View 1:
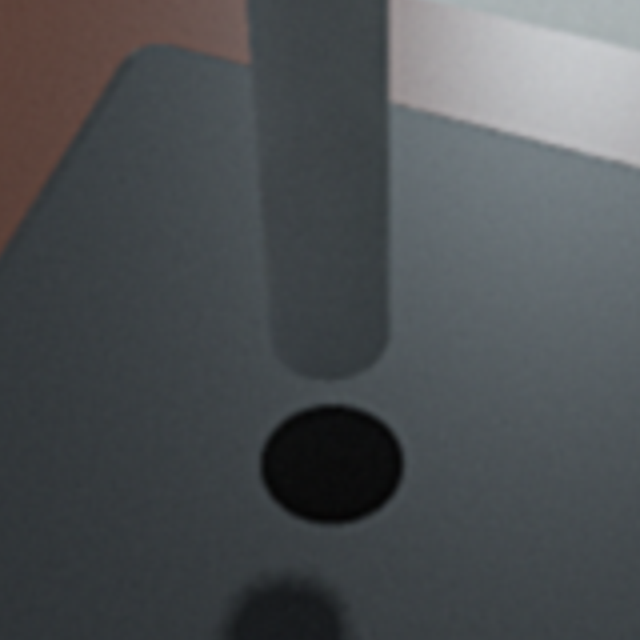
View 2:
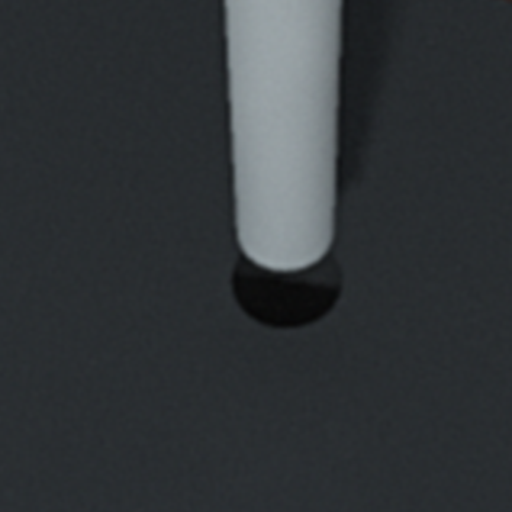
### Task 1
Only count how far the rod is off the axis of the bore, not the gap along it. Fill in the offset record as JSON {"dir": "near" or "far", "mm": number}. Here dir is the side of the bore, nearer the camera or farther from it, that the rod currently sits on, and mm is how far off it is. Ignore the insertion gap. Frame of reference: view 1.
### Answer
{"dir": "far", "mm": 2}
